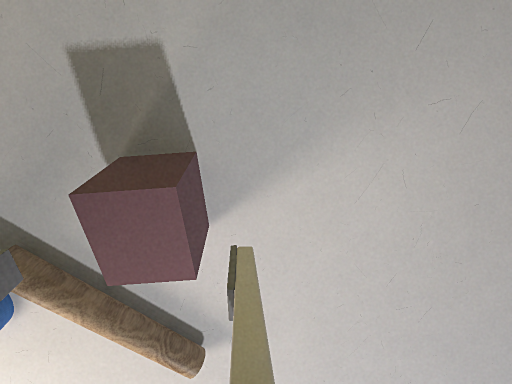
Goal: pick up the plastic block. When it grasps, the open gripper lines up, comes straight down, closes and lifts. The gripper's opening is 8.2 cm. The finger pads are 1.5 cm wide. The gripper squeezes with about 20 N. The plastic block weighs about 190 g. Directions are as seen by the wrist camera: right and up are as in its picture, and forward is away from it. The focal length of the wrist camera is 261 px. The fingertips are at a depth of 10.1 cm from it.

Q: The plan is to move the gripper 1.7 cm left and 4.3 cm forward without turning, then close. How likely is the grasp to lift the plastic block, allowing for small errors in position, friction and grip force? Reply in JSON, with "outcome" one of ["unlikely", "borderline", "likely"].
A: {"outcome": "unlikely"}

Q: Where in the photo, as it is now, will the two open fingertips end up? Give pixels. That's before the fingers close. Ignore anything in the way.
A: (59, 242) and (209, 240)
